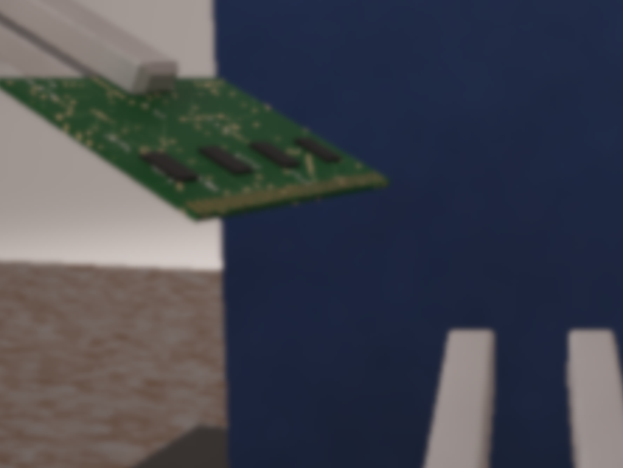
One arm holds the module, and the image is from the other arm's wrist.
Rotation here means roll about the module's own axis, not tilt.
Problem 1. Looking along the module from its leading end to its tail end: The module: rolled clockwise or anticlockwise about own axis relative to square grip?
clockwise
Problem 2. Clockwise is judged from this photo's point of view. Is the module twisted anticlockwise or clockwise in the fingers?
clockwise
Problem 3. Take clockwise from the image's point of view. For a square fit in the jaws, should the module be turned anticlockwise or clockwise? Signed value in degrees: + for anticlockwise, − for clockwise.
2
